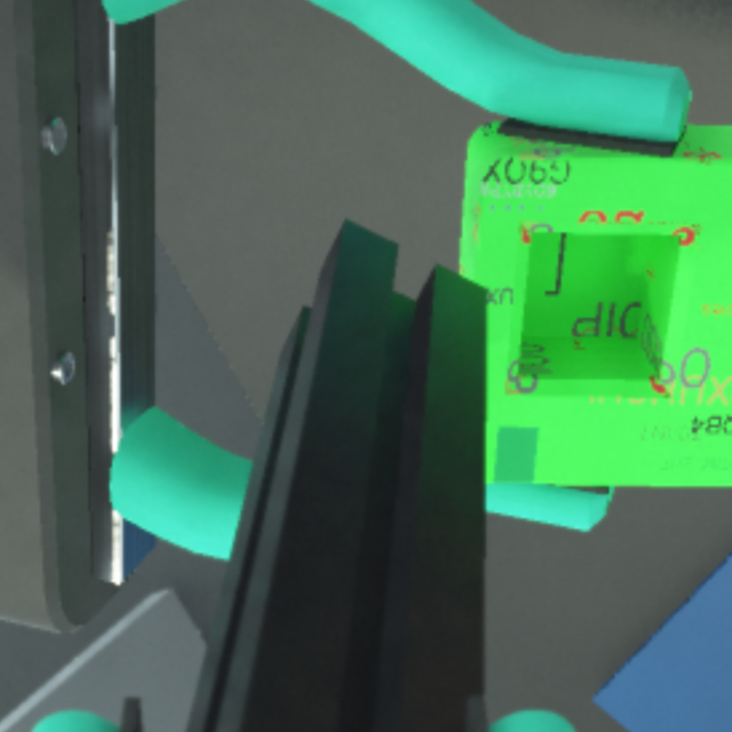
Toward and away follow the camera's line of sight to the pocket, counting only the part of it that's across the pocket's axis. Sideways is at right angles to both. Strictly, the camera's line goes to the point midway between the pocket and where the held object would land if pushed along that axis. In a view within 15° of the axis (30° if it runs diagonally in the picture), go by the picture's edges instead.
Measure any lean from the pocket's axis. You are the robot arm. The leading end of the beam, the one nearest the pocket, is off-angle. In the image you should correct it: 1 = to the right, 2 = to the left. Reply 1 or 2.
2
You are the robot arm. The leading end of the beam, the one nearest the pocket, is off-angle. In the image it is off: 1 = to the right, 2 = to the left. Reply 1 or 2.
1
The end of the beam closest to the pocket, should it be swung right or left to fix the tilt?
It should be swung left.
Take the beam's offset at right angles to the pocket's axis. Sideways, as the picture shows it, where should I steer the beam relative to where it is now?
Further right
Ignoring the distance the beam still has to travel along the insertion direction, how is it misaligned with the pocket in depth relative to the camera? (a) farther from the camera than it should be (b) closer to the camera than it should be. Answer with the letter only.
b
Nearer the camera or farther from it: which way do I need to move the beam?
Farther from it.
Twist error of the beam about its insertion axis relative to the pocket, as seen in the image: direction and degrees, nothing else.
clockwise 24°
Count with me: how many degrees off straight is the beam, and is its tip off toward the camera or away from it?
4 degrees, toward the camera.
